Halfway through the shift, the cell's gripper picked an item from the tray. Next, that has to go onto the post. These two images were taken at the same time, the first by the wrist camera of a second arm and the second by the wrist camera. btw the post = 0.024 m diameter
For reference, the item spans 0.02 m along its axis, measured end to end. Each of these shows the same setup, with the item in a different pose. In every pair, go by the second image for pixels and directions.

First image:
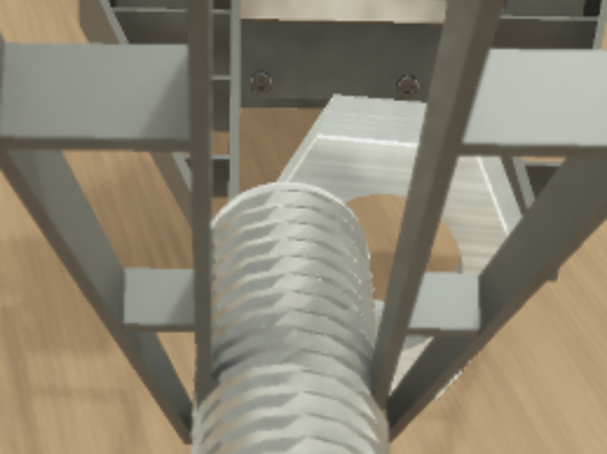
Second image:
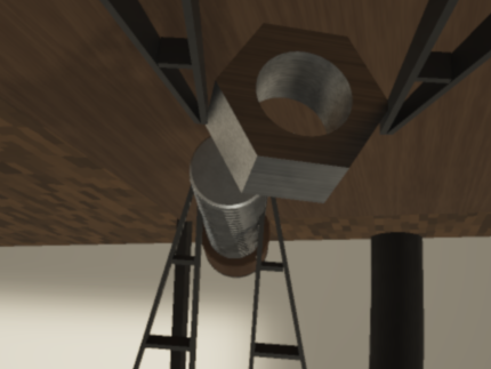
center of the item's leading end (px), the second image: [284, 135]

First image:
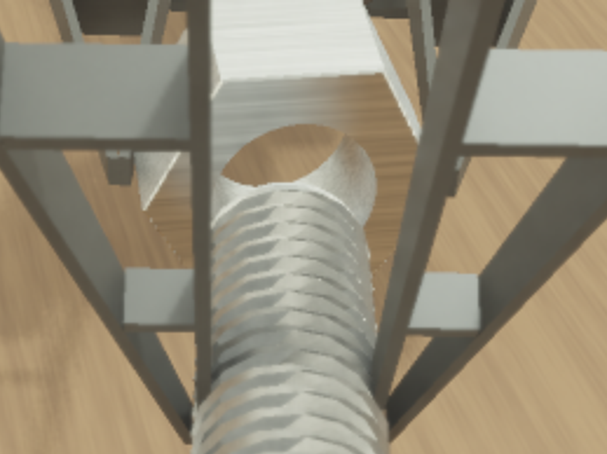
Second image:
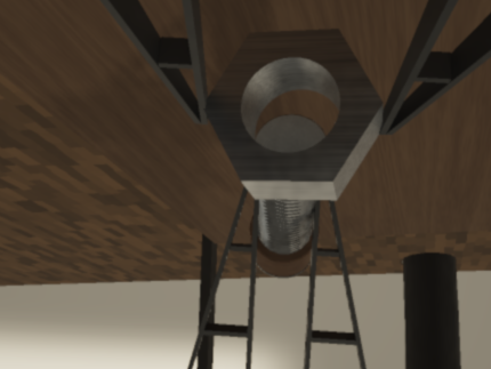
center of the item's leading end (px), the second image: [298, 131]

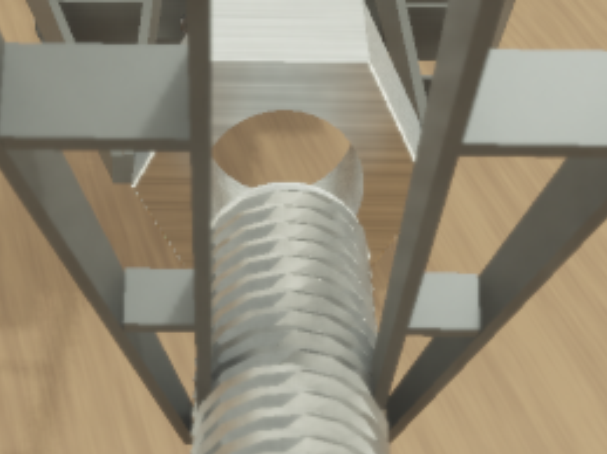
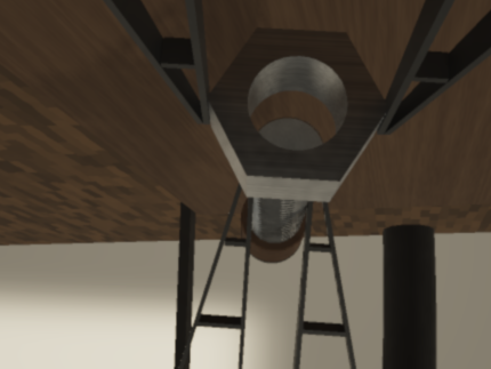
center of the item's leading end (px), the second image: [291, 132]

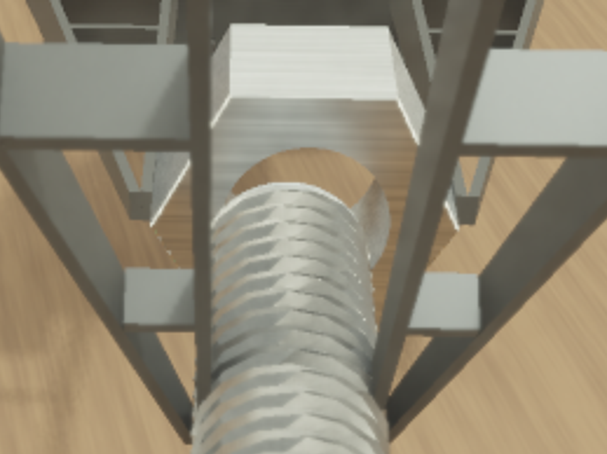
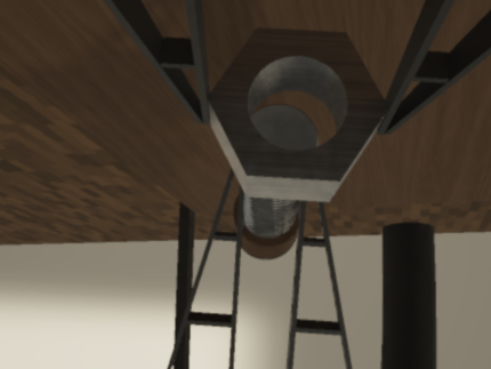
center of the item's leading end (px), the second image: [291, 132]

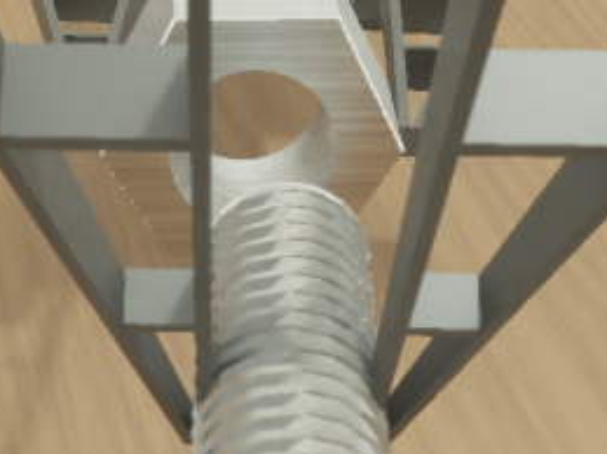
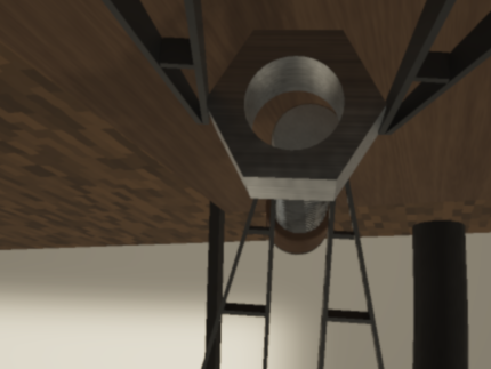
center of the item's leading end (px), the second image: [295, 132]
